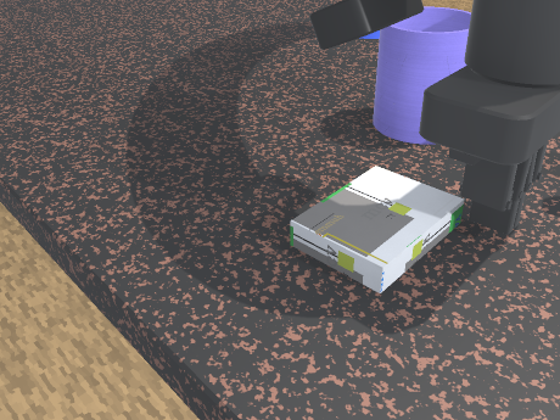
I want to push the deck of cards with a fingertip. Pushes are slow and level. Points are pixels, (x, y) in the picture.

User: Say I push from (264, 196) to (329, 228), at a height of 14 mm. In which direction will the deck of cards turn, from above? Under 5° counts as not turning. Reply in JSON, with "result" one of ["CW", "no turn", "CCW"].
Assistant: {"result": "CCW"}
